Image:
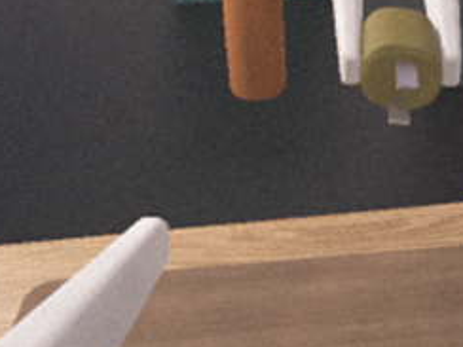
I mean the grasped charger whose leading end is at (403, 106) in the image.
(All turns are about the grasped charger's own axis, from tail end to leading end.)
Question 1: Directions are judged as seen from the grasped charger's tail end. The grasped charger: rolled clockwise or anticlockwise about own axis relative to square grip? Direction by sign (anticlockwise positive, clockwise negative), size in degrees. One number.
9
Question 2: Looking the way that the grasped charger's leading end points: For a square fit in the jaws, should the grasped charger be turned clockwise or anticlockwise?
clockwise
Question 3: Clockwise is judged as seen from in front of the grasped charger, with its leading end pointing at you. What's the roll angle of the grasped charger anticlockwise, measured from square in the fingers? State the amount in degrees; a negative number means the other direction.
-9
